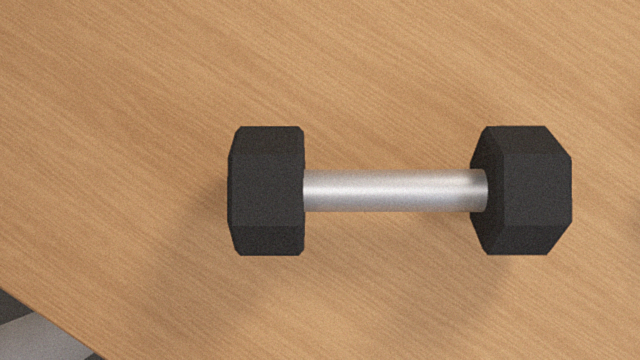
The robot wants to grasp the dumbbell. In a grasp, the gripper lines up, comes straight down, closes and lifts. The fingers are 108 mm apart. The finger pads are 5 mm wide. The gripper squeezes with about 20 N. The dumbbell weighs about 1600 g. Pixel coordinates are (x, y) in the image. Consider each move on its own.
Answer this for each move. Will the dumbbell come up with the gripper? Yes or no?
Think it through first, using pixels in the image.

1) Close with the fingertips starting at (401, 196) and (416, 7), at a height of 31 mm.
Way in: a finger hits the dumbbell at (400, 196).
Answer: No

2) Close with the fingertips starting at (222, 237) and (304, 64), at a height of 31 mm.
Way in: clear.
The fingers overlap it by 33 mm from their tips.
They meet a corner or a slope.
That's too steep for friction to hold.
Answer: No
